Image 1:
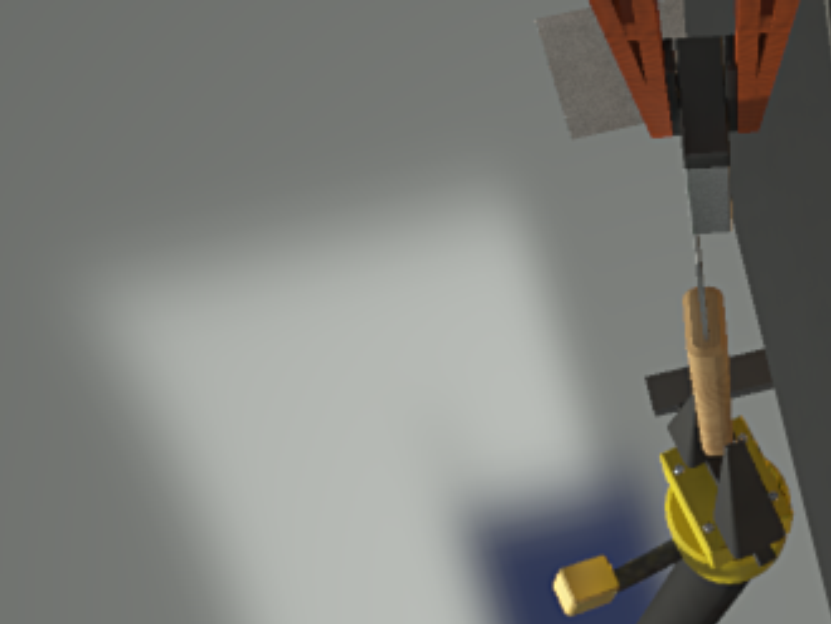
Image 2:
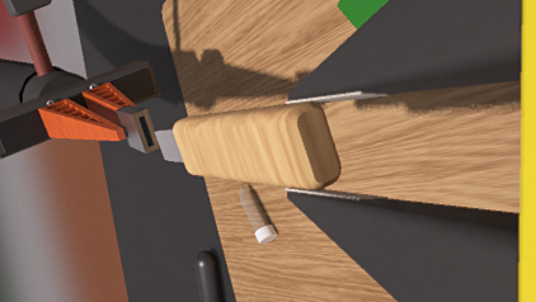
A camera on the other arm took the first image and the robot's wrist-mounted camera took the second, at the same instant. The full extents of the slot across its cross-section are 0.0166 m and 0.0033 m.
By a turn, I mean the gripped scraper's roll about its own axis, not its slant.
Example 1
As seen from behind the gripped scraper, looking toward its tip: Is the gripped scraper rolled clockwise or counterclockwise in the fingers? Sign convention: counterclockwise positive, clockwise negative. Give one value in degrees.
21.9
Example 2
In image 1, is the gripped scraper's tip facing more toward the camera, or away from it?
Toward
